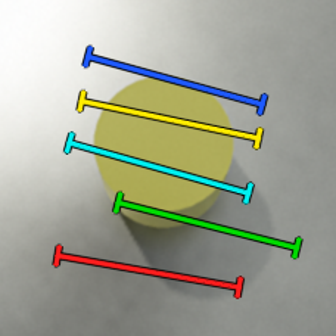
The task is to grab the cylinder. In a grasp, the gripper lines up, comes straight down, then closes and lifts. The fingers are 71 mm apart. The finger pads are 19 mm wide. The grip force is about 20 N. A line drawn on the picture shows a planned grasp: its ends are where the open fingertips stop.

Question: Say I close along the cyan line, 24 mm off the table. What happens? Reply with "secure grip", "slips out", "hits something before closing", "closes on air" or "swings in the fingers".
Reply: secure grip
